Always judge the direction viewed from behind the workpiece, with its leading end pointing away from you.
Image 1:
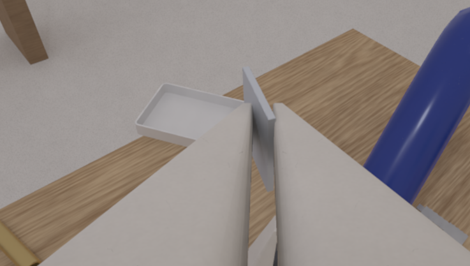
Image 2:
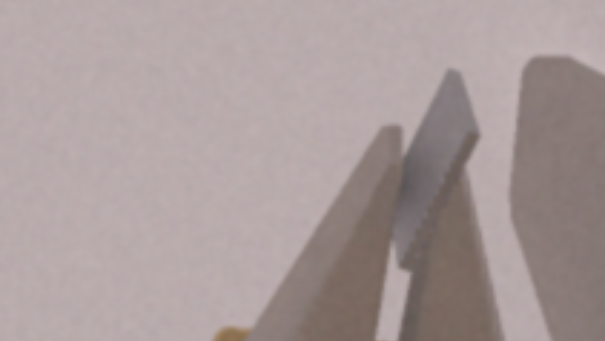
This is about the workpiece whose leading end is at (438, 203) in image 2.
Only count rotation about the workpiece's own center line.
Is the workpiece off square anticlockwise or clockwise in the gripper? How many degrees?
anticlockwise, 18.4 degrees

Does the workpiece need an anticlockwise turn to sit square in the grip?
no
